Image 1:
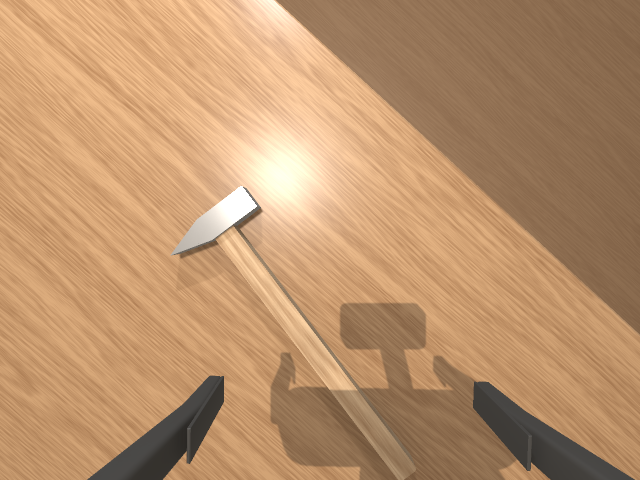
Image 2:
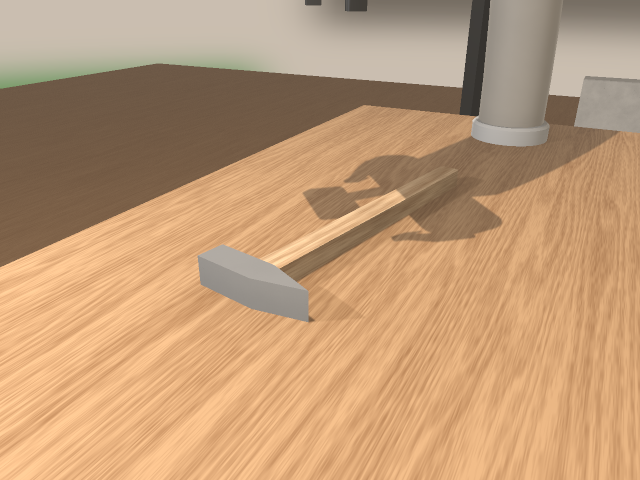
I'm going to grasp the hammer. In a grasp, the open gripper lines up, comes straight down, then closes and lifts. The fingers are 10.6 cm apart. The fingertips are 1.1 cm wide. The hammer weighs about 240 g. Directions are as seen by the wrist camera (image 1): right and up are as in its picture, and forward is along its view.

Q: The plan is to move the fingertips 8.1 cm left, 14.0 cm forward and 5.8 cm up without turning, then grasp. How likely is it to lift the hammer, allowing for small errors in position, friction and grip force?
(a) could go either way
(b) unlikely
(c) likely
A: a
